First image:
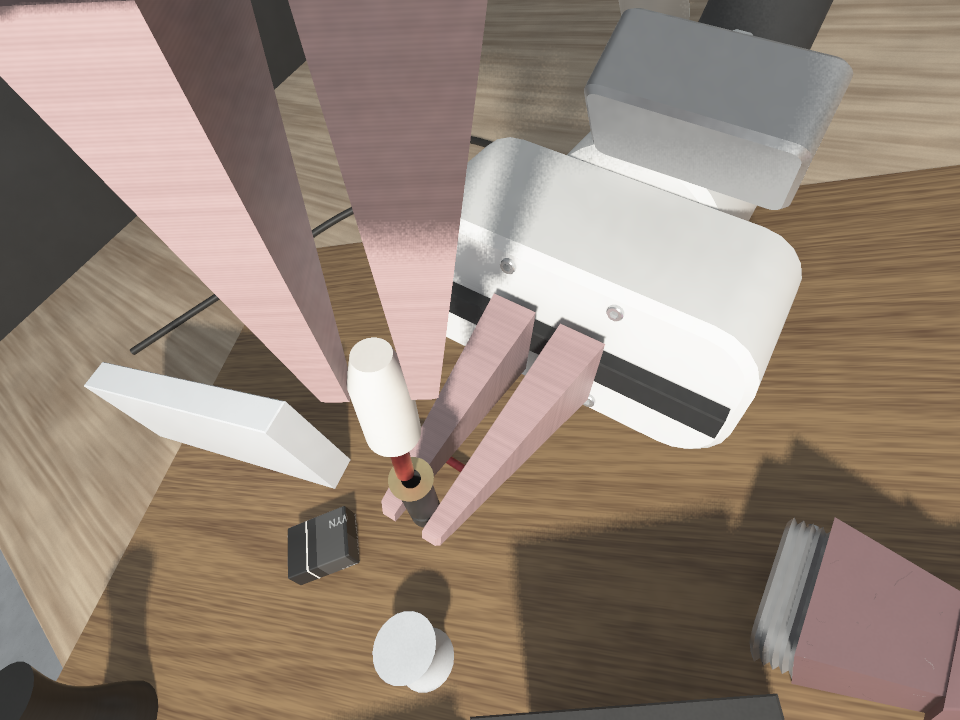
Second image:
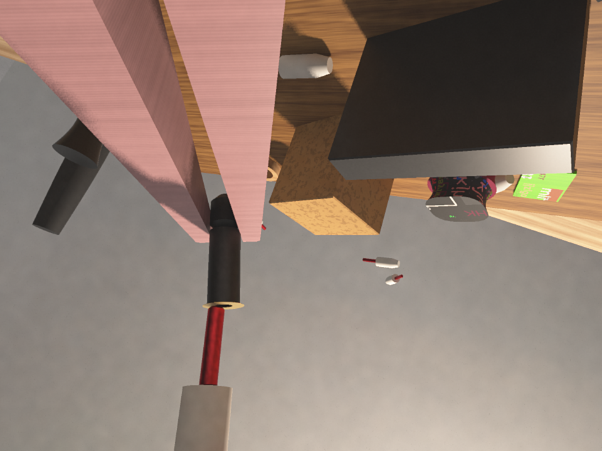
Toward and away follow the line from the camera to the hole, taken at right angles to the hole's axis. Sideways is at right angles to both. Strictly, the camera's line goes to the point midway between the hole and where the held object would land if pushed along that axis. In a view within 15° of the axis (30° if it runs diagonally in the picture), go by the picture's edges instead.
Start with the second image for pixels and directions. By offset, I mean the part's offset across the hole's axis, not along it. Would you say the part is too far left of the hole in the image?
Yes
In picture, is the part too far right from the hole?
No
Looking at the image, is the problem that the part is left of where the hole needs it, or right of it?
It's left of it.
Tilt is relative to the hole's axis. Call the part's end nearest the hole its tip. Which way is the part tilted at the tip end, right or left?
Right
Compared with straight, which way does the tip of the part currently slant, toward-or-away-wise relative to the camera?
Away from the camera
